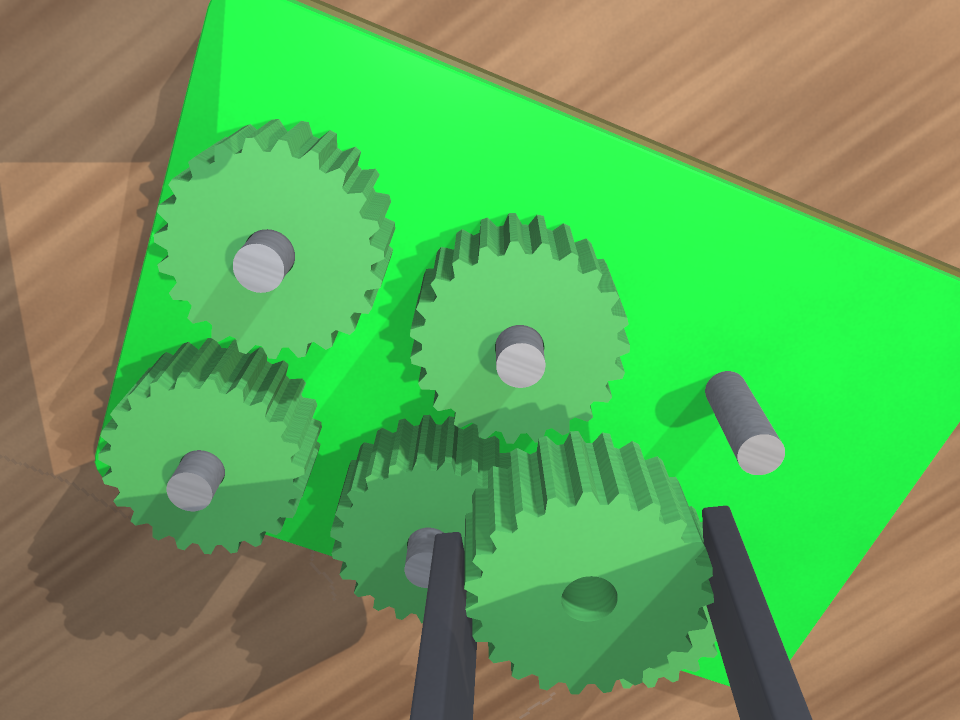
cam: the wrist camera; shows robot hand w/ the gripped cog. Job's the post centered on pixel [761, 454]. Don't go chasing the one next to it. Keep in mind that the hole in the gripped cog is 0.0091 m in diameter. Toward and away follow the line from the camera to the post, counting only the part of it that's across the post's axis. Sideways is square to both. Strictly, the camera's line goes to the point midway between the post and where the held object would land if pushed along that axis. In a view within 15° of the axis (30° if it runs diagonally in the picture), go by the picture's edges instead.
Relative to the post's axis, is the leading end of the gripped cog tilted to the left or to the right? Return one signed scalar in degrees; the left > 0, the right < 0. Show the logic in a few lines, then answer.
Leading end at (576, 529)
10 mm back along its center line: (582, 564)
If it were straight, that would be at (581, 564)
The difference has a component of 1.3 px to the right
At about 5.86 px/mm, that's 1.3 / 5.86 = 0.2 mm
Its tail end leans asin(0.2 / 10) = 1° that way, so its leading end points to the left
Answer: 1
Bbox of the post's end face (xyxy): [737, 434, 784, 475]
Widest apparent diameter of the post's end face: 48 px
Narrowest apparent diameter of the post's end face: 39 px
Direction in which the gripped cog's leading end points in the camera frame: [-0.01, -0.41, 0.91]
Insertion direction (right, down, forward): [0.01, -0.41, 0.91]
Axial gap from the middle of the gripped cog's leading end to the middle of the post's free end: 8.0 mm
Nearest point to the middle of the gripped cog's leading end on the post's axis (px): (774, 478)
